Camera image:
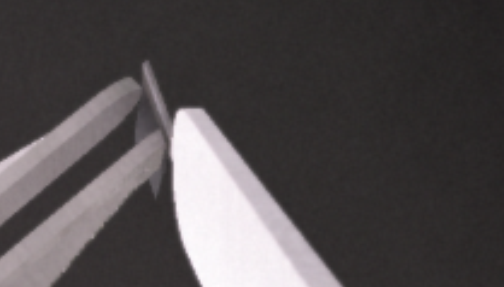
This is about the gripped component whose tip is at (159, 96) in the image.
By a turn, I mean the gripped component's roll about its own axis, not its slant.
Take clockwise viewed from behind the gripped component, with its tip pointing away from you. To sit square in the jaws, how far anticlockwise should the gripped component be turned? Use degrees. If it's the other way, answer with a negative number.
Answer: -22
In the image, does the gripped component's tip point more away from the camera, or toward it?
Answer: Toward
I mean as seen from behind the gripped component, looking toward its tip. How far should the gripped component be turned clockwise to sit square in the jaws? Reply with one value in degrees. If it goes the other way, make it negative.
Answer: 22
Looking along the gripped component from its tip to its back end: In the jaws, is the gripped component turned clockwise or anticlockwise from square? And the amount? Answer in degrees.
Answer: Clockwise, 22°
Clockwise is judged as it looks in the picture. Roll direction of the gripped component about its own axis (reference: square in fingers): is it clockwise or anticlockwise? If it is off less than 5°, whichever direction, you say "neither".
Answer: Clockwise
